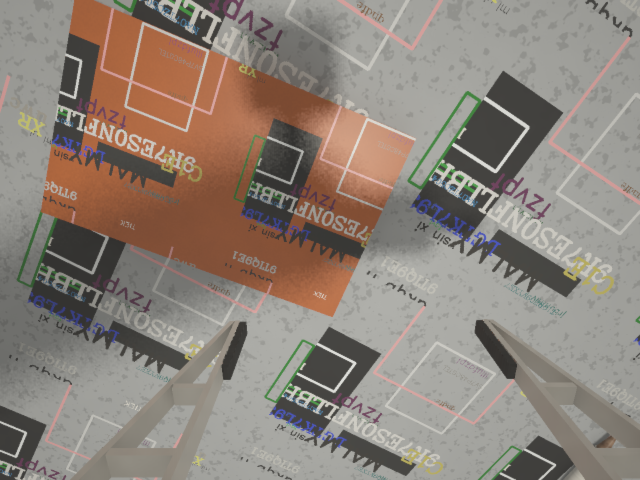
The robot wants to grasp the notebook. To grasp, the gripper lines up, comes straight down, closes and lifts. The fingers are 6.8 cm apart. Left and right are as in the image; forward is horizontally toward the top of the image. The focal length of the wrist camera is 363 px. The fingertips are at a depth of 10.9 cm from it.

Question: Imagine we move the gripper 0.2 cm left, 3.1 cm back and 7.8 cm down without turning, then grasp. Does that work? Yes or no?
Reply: No
